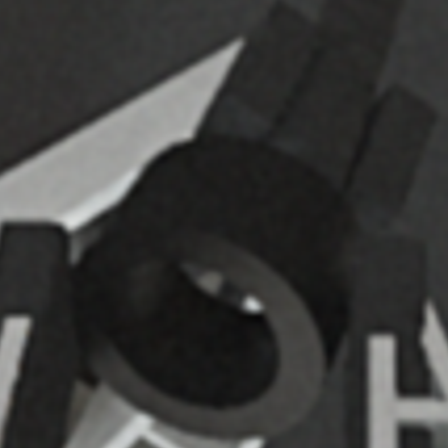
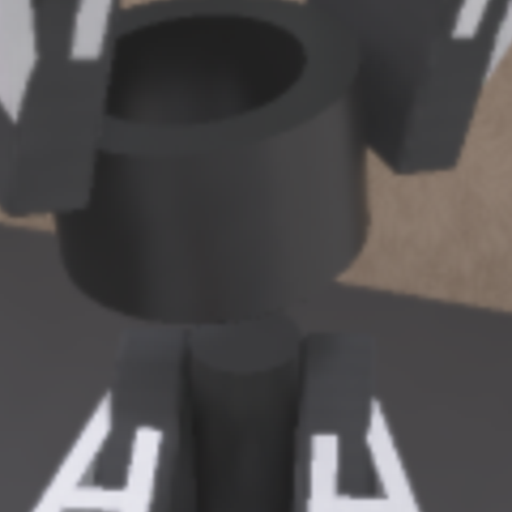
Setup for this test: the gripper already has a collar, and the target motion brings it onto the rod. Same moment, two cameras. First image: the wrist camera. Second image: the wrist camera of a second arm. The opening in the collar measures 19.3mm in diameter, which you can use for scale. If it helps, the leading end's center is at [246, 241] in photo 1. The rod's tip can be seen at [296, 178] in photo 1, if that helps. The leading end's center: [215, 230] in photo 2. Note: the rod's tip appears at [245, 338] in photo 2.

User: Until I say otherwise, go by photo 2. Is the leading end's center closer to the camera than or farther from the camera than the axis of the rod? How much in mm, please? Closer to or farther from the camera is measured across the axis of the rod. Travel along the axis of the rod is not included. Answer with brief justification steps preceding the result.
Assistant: Photo 2: leading end at [215, 230], rod at [245, 338]
Photo 1: leading end at [246, 241], rod at [296, 178]
Let g be the gap along the axis, d the offset away from photo 2's camera, and s the offset to the right in photo 2
s ≈ -2.5 mm
In photo 2 it looks 9.9 mm out along the axis: 0.81 g + 0.59 d + 0.01 s = 9.9
In photo 1 it looks 8.5 mm out along the axis: 0.6 g - 0.78 d + 0.16 s = 8.5
Solving: g = 13.2 mm, d = -1.3 mm
Answer: 1.3 mm closer
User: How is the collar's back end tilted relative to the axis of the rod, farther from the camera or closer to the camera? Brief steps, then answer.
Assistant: Leading end at [215, 230]
10 mm back along its center line: [202, 136]
If it were straight, that would be at [211, 133]
The difference has a component of 2.4 px closer to the camera
At about 5.46 px/mm, that's 2.4 / 5.46 = 0.4 mm
Its back end leans asin(0.4 / 10) = 2° that way, so its leading end points farther from the camera
Answer: Closer
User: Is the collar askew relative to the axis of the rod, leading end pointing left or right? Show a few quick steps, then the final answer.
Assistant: Leading end at [215, 230]
10 mm back along its center line: [202, 136]
If it were straight, that would be at [211, 133]
The difference has a component of 9.2 px left
At about 11.46 px/mm, that's 9.2 / 11.46 = 0.8 mm
Its back end leans asin(0.8 / 10) = 5° that way, so its leading end points right
Answer: Right
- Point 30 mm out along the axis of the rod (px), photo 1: [231, 345]
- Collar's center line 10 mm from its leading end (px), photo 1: [214, 296]
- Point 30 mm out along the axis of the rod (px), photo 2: [238, 54]
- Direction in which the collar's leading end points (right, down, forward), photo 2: [0.10, 0.81, 0.58]
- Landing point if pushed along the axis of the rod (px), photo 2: [219, 346]
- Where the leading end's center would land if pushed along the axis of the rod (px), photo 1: [273, 174]
